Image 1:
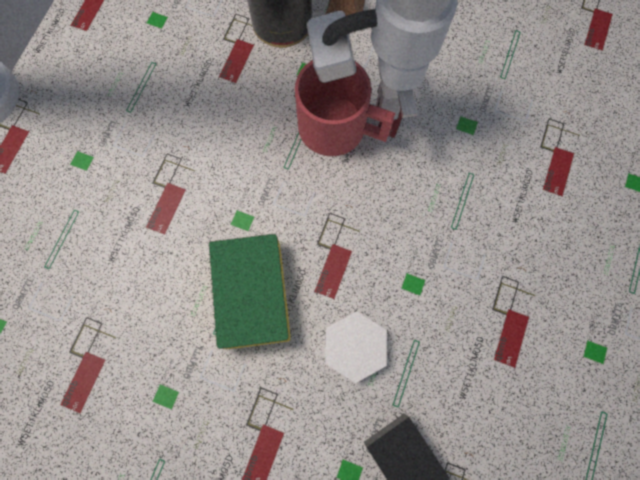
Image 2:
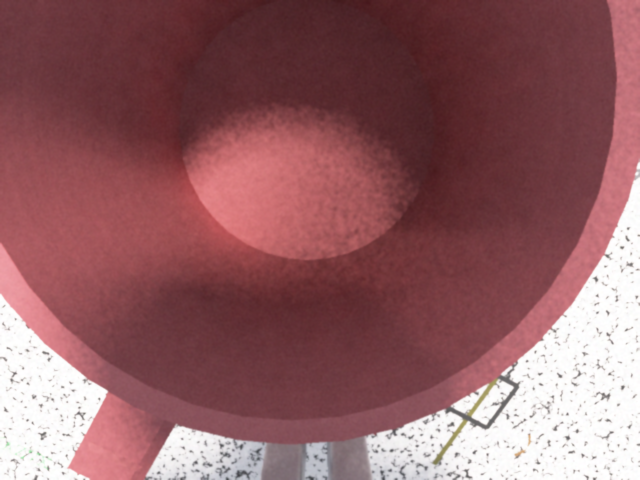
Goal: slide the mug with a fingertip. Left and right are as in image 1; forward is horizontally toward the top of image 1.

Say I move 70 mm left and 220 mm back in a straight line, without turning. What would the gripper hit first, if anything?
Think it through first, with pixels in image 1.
Path of the gripper's tip: [385, 113] to [325, 306]
Height above the table: 6 mm to 6 mm
After 15 mm, a finger hits the mug at [380, 108].
Answer: The mug
